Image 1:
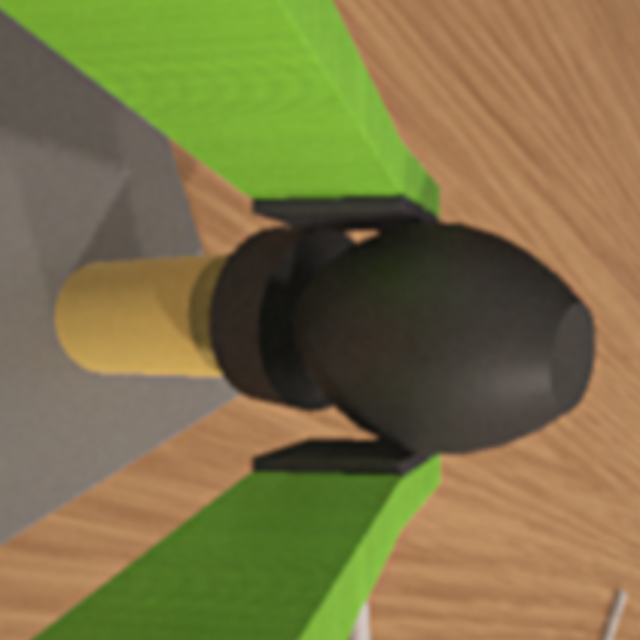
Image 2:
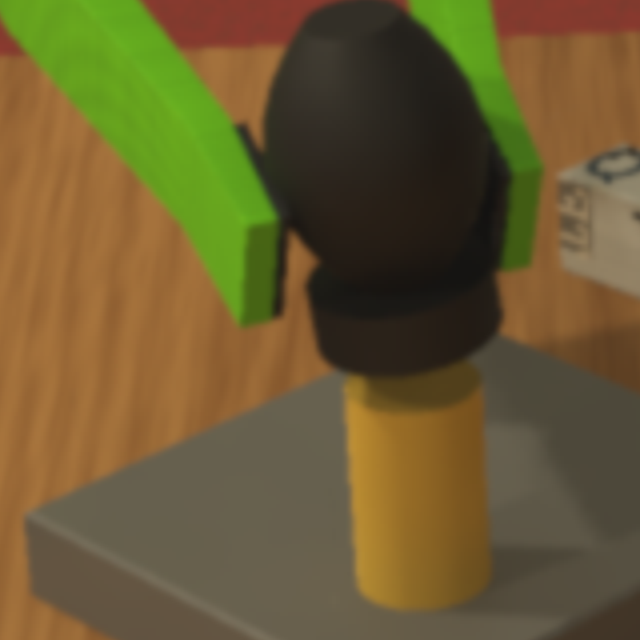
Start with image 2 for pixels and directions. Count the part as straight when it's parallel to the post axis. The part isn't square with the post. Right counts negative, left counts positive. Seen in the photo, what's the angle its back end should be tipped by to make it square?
-6.5°
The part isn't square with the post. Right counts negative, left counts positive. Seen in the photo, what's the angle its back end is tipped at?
6.5°
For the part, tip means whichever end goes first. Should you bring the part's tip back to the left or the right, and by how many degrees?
The left, 6.5°
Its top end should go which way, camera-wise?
Away from the camera.
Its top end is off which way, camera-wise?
Toward the camera.
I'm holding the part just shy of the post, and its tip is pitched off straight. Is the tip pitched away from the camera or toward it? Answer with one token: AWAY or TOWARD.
AWAY
